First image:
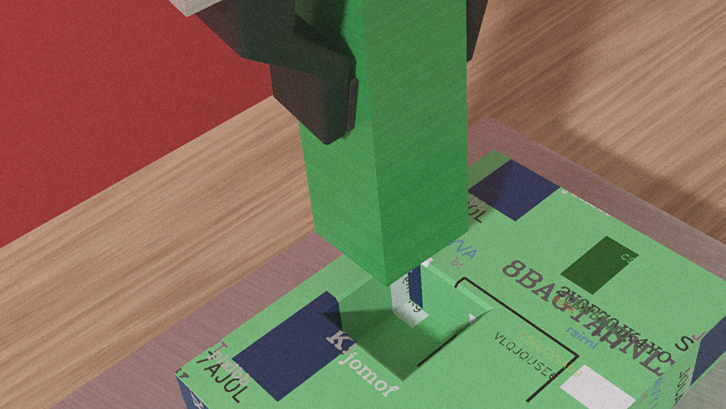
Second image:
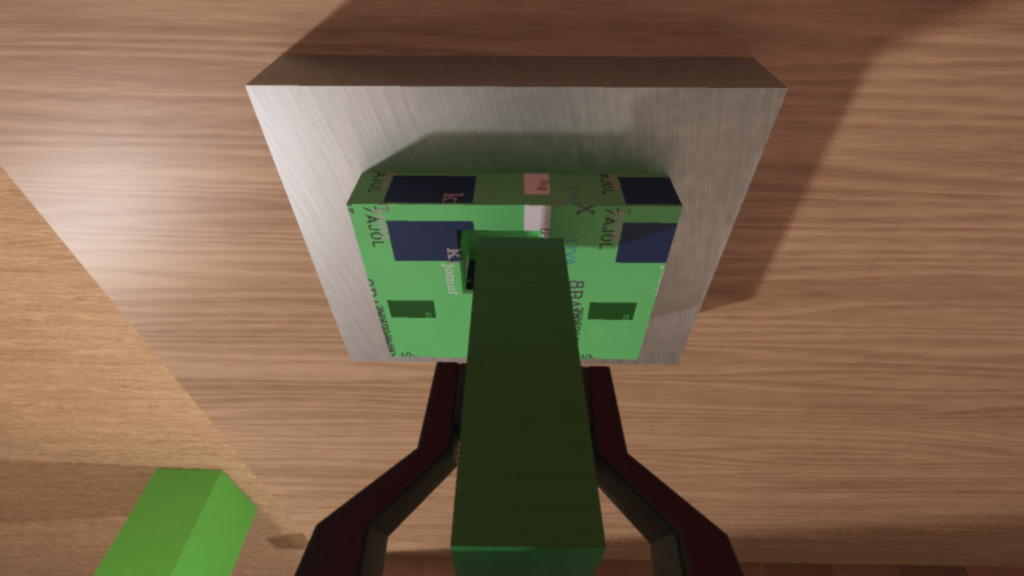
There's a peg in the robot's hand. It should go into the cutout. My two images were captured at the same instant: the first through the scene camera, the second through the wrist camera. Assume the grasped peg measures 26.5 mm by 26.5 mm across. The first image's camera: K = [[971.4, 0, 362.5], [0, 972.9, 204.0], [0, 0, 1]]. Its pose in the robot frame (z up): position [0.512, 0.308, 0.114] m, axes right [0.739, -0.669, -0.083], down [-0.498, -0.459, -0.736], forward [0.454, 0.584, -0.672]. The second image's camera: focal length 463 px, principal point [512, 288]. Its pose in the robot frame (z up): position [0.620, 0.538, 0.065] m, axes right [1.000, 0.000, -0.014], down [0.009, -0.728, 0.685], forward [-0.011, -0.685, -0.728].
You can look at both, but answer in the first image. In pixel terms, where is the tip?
[391, 231]

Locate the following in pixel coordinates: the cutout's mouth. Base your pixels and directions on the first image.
[404, 309]

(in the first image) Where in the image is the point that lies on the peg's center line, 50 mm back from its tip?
[376, 56]

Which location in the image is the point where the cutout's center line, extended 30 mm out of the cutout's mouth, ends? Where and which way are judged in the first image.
[397, 220]

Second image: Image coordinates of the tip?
[519, 269]

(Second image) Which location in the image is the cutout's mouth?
[501, 263]

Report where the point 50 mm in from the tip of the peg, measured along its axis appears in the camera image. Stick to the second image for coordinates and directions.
[521, 399]

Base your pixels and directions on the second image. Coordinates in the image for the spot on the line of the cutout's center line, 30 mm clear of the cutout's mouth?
[498, 324]

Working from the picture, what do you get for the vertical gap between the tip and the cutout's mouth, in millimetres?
15.2 mm

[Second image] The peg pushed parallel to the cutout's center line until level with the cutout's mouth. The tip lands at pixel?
[519, 241]

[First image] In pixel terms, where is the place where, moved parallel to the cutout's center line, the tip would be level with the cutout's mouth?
[394, 274]

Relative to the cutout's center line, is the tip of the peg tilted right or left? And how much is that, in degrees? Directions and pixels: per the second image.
left, 1 degree

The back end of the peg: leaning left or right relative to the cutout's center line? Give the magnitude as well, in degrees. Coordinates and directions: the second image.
right, 1 degree

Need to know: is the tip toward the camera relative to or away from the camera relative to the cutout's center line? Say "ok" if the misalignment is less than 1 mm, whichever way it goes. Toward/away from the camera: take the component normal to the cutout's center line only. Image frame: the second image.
toward

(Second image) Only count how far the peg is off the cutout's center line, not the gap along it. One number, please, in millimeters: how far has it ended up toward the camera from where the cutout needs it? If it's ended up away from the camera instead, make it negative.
+10.4 mm

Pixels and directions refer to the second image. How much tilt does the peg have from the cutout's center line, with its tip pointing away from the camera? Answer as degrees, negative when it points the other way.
1

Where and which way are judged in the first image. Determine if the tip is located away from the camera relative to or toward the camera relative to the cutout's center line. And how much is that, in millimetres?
away, 12.0 mm
